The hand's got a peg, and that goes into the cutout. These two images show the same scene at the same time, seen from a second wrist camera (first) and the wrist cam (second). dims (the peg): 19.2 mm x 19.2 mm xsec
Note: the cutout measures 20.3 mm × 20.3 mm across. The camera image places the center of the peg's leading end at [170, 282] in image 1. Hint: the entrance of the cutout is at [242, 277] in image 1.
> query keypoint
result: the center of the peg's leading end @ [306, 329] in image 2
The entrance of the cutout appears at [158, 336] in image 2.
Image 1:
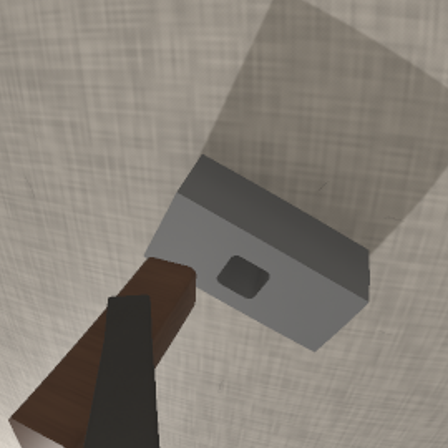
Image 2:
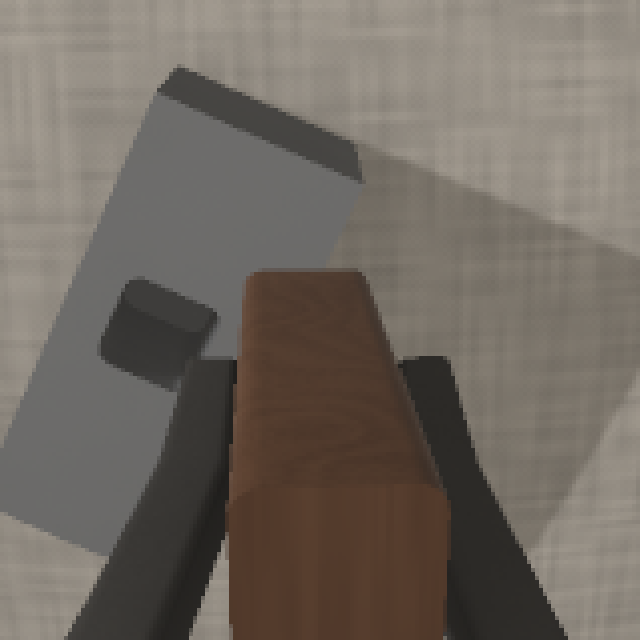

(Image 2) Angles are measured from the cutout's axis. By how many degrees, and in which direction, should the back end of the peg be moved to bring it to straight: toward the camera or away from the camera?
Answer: 4°, away from the camera
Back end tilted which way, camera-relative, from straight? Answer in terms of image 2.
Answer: Toward the camera.
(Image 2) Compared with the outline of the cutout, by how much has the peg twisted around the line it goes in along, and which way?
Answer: Anticlockwise, 25°.
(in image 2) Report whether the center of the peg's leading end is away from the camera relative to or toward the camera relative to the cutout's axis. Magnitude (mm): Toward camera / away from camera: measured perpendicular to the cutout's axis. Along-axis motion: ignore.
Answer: toward, 23.9 mm
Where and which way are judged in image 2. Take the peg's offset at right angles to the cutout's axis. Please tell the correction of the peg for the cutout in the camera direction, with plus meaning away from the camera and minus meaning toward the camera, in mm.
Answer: +23.9 mm
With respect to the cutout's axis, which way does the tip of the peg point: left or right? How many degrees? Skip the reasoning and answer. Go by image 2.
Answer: left, 1°
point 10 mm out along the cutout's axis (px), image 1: [237, 292]
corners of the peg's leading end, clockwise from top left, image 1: [145, 255], [196, 268], [195, 309], [147, 295]
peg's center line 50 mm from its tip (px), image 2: [323, 463]
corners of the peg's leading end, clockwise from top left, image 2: [242, 270], [369, 268], [368, 385], [244, 387]
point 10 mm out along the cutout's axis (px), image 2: [151, 355]
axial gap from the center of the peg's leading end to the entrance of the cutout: 42.6 mm
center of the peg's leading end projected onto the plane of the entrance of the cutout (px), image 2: [305, 248]
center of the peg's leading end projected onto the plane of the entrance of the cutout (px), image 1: [205, 218]
